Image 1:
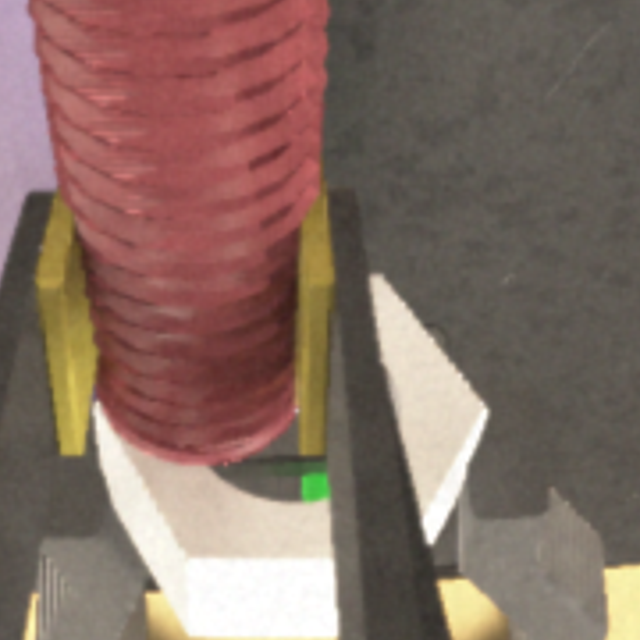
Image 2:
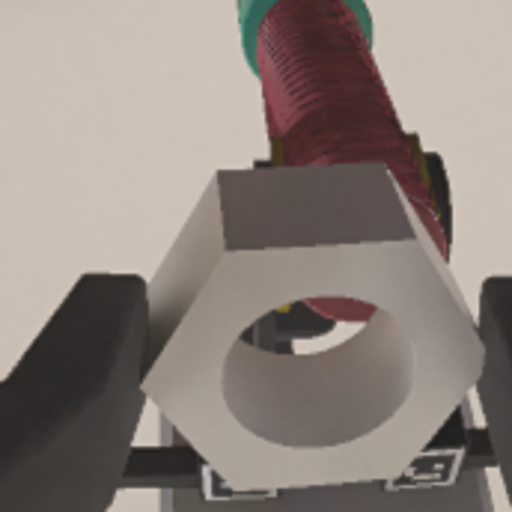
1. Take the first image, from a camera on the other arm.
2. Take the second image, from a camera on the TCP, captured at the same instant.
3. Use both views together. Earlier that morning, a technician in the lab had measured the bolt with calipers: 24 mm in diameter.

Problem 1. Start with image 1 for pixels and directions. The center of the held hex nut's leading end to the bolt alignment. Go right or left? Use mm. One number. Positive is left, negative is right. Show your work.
Leading end at (292,406), bolt at (201,379)
Gap along the axis ≈ 3.0 mm
Pushed straight on, it lands at (293,391)
Its miss has a component of 92.2 px right
Scale that way ≈ 9.12 px/mm
Offset = 92.2 / 9.12 = 10.1 mm
So: 10.1
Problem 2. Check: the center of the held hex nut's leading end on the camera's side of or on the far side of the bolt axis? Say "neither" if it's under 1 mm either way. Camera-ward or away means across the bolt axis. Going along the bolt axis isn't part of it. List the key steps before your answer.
Leading end at (292,406), bolt at (201,379)
Gap along the axis ≈ 3.0 mm
Pushed straight on, it lands at (293,391)
Its miss has a component of 12.8 px towards the camera
Scale that way ≈ 7.51 px/mm
Offset = 12.8 / 7.51 = 1.7 mm
So: camera's side
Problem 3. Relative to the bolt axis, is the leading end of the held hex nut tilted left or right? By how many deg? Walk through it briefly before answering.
Leading end at (292,406)
20 mm back along its center line: (282,492)
If it were straight, that would be at (288,494)
The difference has a component of 5.5 px left
At about 8.03 px/mm, that's 5.5 / 8.03 = 0.7 mm
Its back end leans asin(0.7 / 20) = 2° that way, so its leading end points right
So: right, 2°
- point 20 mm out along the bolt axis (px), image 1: (206,471)
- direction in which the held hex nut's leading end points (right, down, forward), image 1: [-0.02, -0.64, -0.77]
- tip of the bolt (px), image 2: (368,261)
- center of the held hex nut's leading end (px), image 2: (300,286)
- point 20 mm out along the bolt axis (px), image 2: (391,347)
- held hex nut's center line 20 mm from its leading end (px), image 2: (319,374)
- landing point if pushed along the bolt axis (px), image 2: (298,274)
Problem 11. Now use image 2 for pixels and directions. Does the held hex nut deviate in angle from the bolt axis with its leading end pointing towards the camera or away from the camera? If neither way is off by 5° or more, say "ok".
ok
